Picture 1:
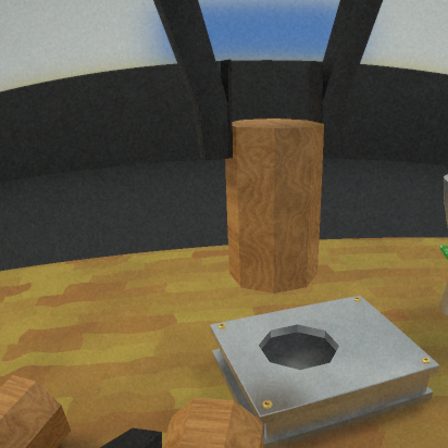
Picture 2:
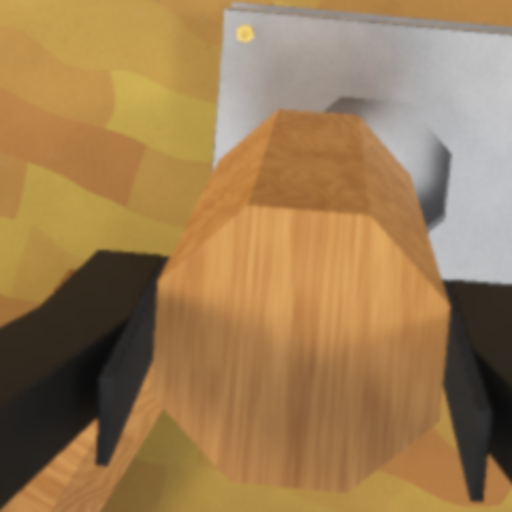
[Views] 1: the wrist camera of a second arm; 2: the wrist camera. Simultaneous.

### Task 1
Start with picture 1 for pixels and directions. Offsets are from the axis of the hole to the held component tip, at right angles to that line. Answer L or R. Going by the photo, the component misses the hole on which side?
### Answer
L

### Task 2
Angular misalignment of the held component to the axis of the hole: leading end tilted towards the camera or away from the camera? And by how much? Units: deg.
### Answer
0.0°
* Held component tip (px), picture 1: (273, 273)
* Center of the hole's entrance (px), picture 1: (299, 345)
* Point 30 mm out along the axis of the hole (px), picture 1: (300, 294)
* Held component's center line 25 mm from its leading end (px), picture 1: (273, 223)
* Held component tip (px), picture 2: (311, 205)
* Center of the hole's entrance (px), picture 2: (367, 179)
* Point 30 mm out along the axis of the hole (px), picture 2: (371, 214)
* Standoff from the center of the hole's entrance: 41.8 mm
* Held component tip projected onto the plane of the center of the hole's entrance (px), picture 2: (315, 158)
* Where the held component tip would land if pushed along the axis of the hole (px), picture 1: (273, 346)
